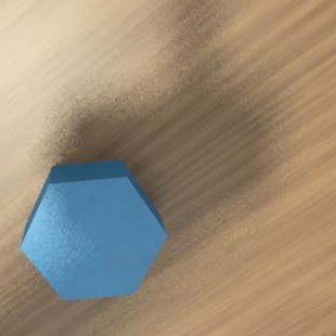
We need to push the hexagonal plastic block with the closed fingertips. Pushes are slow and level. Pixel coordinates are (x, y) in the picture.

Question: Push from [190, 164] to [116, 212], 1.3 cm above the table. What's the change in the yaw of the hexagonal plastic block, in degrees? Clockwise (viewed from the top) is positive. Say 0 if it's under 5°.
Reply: 0
